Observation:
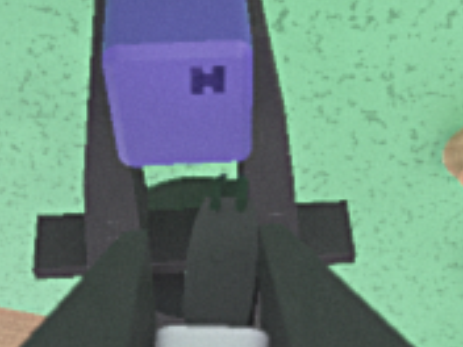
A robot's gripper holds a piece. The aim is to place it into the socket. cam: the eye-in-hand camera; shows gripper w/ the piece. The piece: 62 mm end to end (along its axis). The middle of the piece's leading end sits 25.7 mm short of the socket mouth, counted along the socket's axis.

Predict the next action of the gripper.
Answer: Swing the piece's rear end 8 degrees to the right, pivoting on its tip. Turn it 3 degrees clockwise, as seen from its rear end. Shift the piece 2.9 mm to the left and 1.1 mm further from the camera. Then guide it straight in.
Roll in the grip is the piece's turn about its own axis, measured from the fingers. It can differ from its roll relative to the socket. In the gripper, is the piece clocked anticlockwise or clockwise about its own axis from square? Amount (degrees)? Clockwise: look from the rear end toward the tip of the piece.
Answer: 3 degrees anticlockwise
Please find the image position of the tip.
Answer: (232, 181)
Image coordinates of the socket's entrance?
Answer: (207, 80)
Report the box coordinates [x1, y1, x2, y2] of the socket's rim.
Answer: [190, 66, 225, 94]
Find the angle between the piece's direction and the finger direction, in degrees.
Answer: 29
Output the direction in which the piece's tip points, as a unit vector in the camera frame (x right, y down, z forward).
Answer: [0.08, -0.80, 0.60]
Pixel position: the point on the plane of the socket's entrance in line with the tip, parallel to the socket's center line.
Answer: (223, 74)
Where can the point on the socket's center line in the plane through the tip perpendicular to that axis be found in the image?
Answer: (214, 187)
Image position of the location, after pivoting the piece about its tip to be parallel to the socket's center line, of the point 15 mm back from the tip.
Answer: (239, 259)
